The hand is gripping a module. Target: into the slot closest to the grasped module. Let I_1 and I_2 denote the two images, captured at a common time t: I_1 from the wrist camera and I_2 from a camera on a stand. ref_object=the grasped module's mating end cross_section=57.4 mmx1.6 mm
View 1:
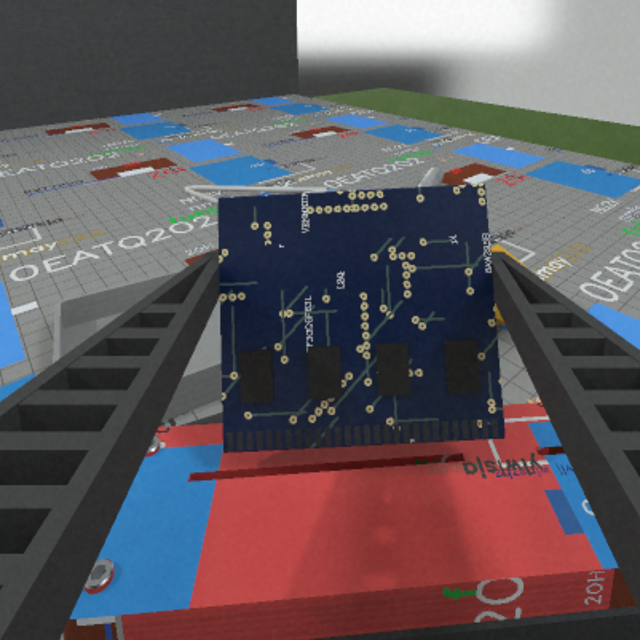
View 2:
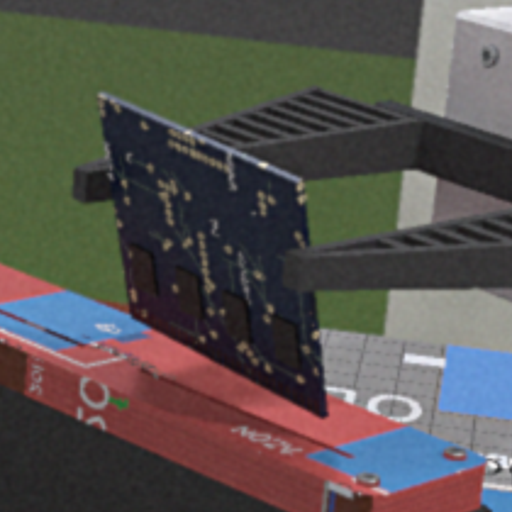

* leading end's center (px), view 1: (364, 444)
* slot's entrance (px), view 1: (329, 467)
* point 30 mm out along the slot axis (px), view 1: (327, 341)
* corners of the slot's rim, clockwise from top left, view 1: (193, 472), (460, 453), (462, 461), (190, 481)
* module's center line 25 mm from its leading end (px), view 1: (357, 317)
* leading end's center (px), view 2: (225, 366)
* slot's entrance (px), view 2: (242, 411)
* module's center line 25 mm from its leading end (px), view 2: (211, 257)
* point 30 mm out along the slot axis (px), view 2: (257, 264)
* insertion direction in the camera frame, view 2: [-0.09, 0.95, 0.31]
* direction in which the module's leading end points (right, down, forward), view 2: [0.12, 0.84, 0.52]
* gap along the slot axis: 7 mm
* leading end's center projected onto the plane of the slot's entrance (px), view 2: (222, 399)
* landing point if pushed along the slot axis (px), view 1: (364, 472)

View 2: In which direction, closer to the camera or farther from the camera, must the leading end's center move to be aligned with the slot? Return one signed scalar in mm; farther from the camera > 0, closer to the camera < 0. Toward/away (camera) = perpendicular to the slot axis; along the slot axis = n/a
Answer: -6

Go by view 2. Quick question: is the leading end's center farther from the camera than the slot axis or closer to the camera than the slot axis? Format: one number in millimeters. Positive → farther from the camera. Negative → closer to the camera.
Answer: 6

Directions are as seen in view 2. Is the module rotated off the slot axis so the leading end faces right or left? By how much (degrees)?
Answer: 11° right

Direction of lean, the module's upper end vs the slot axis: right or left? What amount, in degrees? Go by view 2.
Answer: 11° left

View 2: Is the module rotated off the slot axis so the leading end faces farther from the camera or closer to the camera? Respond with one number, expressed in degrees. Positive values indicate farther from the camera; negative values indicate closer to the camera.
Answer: 15

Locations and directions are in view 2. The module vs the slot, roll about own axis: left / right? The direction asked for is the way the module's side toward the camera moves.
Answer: left

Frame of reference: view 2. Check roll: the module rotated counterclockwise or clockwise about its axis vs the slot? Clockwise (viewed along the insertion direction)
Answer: clockwise
